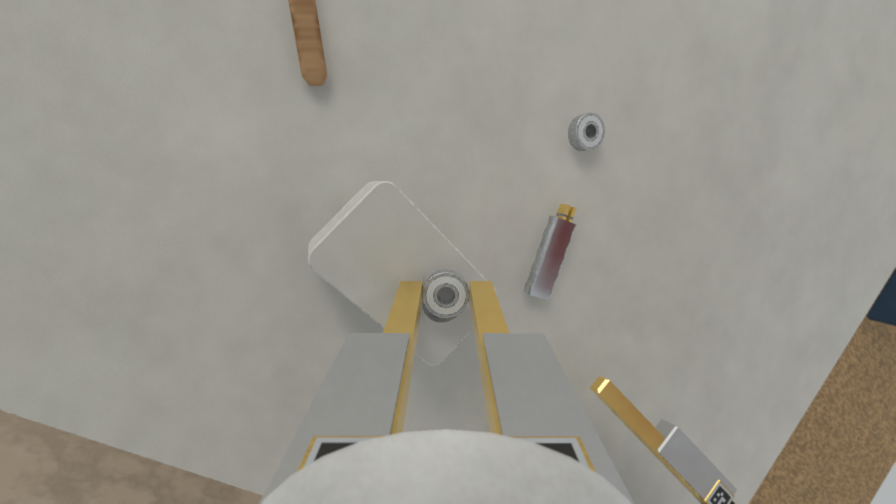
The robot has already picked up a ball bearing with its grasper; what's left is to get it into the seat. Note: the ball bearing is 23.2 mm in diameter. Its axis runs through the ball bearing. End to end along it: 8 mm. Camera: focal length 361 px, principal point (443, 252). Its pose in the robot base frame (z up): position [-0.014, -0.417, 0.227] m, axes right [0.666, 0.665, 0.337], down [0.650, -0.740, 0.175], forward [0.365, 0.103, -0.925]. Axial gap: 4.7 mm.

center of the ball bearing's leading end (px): (446, 291)
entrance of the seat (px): (444, 300)
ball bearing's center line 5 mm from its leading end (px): (446, 294)
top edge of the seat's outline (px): (444, 278)
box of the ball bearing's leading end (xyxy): [423, 269, 468, 313]
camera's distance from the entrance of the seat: 19.2 cm
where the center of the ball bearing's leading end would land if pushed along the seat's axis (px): (442, 289)
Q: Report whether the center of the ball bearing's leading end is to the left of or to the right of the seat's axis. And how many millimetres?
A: 1 mm left
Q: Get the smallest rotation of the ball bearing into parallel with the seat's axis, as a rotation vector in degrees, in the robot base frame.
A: [-12, 16, 0]
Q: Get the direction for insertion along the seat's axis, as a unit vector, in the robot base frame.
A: [0.00, 0.00, -1.00]
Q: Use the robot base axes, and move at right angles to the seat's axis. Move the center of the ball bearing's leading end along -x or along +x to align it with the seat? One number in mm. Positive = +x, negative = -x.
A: +5
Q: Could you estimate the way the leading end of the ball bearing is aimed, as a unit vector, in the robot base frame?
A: [0.27, 0.21, -0.94]
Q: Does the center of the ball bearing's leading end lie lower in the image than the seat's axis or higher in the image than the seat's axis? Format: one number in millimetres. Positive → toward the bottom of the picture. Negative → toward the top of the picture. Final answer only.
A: -7
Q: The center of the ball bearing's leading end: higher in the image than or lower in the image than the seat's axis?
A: higher
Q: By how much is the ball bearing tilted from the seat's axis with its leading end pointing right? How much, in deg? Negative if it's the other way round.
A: +20
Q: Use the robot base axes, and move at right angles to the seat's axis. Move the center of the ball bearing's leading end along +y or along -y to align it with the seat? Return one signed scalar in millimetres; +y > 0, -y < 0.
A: -4
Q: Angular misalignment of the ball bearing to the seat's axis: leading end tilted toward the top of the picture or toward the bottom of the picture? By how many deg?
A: 2 deg down
